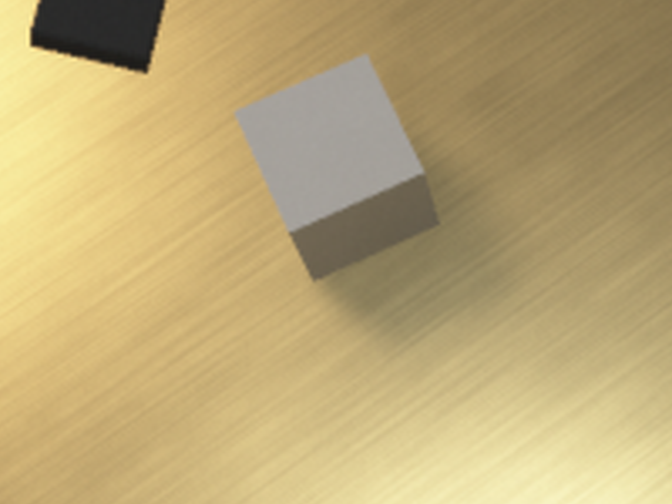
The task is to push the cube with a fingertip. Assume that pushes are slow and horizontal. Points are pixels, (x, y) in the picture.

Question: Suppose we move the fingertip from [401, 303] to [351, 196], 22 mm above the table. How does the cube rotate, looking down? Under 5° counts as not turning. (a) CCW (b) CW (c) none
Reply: c
